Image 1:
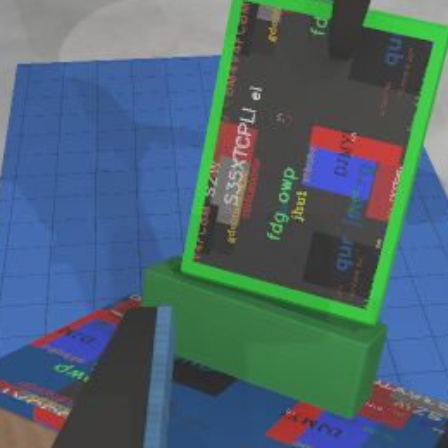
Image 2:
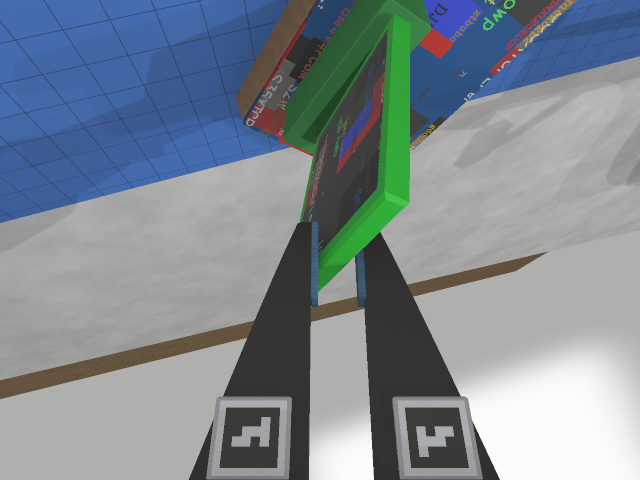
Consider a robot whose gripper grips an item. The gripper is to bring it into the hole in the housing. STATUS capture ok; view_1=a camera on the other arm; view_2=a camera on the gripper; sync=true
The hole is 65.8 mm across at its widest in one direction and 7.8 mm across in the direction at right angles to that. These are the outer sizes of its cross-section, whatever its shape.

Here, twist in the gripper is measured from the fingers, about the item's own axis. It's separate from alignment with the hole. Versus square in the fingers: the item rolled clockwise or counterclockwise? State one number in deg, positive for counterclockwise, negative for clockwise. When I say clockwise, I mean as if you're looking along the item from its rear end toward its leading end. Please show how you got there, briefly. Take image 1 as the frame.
Across its leading end, its midline runs from [186, 272] to [372, 325]
Square in the fingers, that would run from [180, 281] to [370, 314]
So it's rolled about 26° clockwise
Final answer: -26
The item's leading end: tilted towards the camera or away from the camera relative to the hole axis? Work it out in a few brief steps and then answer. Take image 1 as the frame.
If it were straight, the item would be seen about 68° from end-on
It's seen about 77° from end-on
Its rear end leans 77 - 68 = 9° away from the camera, so its leading end points towards the camera
Final answer: Towards
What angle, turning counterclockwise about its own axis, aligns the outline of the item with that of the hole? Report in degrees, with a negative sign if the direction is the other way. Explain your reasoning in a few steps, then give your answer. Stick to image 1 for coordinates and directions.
Across its leading end, its midline runs from [186, 272] to [372, 325]
Matched to the hole, that would run from [191, 271] to [369, 327]
So it's rolled about 7° counterclockwise
Final answer: -7
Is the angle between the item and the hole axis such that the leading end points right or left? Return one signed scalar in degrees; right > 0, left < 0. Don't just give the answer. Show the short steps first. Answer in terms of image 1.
Leading end at [277, 298]
50 mm back along its center line: [312, 142]
If it were straight, that would be at [306, 144]
The difference has a component of 5.9 px right
At about 3.33 px/mm, that's 5.9 / 3.33 = 1.8 mm
Its rear end leans asin(1.8 / 50) = 2° that way, so its leading end points left
Final answer: -2
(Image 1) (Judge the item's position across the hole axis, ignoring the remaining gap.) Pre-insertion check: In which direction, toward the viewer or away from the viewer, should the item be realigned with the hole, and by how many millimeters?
Away from the viewer, 3.0 mm
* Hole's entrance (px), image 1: [265, 296]
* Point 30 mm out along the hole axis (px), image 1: [281, 208]
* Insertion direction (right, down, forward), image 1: [-0.18, 0.89, 0.41]
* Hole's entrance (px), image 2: [348, 91]
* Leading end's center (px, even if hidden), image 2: [357, 87]
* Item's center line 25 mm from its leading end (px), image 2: [352, 124]
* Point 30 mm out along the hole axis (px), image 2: [351, 141]
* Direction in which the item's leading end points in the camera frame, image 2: [0.13, -0.78, 0.61]
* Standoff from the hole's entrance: 1.5 mm
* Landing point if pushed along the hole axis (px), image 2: [357, 84]
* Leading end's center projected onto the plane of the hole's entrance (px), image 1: [276, 302]
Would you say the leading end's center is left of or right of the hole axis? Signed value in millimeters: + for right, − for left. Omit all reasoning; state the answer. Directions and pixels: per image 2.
4.1
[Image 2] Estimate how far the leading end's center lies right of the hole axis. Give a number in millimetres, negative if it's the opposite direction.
4.1
